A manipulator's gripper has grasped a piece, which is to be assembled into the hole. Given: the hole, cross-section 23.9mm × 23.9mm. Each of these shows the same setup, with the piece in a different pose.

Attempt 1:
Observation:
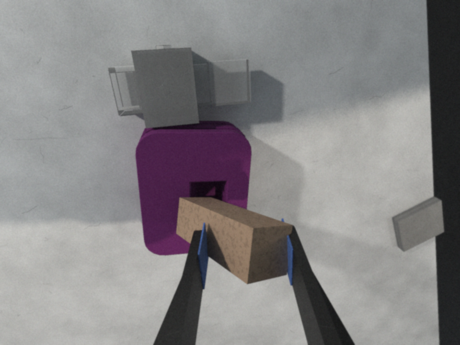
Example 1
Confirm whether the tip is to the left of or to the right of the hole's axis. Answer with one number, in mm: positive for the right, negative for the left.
-11.3

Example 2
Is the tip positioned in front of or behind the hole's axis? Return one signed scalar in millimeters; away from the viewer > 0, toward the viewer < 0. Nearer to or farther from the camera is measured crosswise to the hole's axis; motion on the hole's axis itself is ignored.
5.0

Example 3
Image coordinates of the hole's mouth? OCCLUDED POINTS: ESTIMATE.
[208, 198]

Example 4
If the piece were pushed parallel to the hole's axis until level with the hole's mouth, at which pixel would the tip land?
[193, 207]

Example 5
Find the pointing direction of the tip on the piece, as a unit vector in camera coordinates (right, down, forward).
[-0.57, -0.09, 0.82]

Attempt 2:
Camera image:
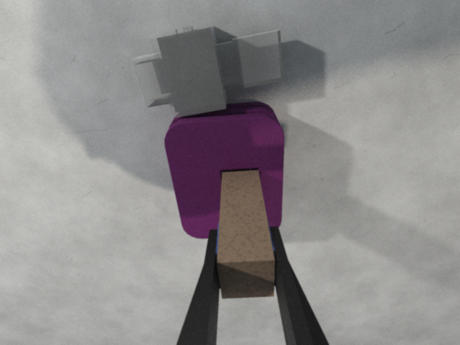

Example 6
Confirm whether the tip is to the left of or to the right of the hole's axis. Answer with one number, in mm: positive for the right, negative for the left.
0.0

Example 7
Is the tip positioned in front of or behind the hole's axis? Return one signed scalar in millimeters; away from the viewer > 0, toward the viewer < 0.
0.0

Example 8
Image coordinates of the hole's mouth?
[241, 185]

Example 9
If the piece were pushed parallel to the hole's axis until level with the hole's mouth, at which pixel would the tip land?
[241, 185]

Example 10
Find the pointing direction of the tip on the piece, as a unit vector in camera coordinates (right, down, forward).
[0.00, -0.50, 0.87]

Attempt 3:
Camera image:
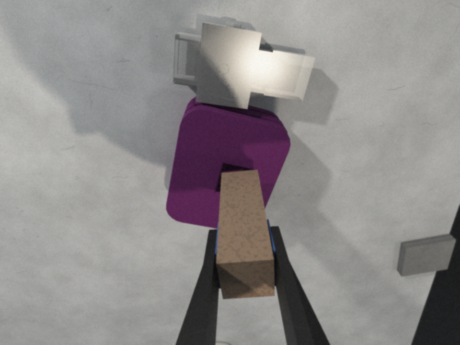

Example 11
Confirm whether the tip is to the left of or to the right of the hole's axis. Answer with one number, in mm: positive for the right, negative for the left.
3.0

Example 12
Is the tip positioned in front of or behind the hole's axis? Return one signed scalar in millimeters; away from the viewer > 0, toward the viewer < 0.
-3.5

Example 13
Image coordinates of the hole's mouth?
[236, 182]

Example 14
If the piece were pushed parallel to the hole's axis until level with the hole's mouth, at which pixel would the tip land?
[240, 177]

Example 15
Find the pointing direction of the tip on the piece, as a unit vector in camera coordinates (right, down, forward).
[0.00, -0.50, 0.87]

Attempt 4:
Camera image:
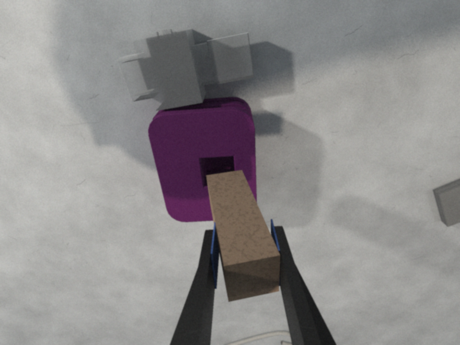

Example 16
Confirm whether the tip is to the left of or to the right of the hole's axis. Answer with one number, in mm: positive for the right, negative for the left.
5.6

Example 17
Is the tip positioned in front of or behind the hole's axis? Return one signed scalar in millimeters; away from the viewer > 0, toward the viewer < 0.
-1.8

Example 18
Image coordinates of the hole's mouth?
[218, 172]

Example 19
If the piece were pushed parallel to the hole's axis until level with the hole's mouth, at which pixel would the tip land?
[226, 170]

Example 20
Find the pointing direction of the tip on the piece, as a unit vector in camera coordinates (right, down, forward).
[-0.17, -0.48, 0.86]

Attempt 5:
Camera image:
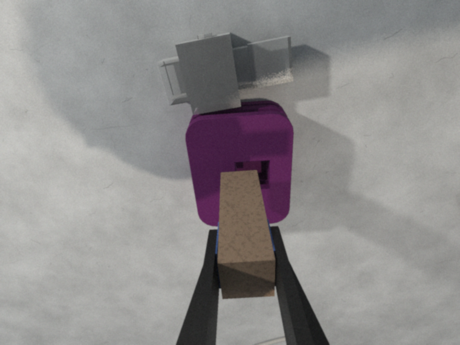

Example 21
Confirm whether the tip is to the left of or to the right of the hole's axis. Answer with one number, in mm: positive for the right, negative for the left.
-9.9

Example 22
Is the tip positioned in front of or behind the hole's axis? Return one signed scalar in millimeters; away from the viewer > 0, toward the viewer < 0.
-5.0

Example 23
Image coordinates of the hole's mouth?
[253, 176]

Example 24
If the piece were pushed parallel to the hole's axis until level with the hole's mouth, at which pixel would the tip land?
[239, 172]

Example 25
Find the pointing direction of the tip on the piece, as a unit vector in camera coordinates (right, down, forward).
[-0.01, -0.50, 0.86]

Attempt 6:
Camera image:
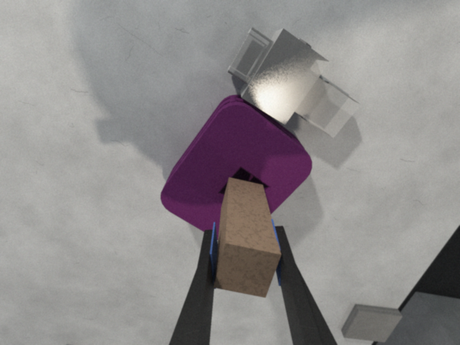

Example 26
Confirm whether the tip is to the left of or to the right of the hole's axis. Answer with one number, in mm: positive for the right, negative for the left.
-1.9

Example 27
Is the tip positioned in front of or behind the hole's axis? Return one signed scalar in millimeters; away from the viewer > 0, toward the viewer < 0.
2.5

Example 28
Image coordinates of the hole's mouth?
[244, 190]

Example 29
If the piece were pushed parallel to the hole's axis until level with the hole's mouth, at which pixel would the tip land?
[241, 193]

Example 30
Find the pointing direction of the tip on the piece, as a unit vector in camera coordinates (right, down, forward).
[0.02, -0.34, 0.94]

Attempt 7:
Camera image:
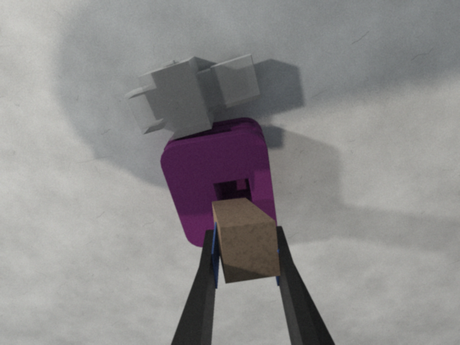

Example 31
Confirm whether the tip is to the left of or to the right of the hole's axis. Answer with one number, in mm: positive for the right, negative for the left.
-2.9

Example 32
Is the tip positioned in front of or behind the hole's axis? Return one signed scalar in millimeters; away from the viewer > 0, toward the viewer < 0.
7.0

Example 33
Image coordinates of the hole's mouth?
[234, 195]

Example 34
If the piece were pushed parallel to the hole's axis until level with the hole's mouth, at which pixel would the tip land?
[230, 203]

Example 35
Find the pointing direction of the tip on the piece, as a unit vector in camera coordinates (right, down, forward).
[-0.11, -0.04, 0.99]

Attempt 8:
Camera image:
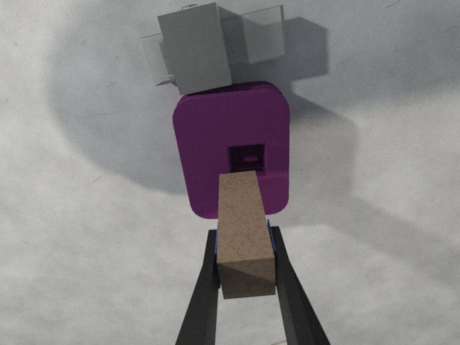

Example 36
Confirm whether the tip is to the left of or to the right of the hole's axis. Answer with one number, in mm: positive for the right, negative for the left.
-7.3

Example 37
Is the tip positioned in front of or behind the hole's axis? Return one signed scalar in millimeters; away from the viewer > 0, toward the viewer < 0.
12.4

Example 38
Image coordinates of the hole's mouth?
[248, 162]

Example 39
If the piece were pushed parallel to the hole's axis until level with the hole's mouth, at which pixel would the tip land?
[238, 179]

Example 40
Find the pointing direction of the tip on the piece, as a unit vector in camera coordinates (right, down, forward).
[-0.02, -0.48, 0.88]
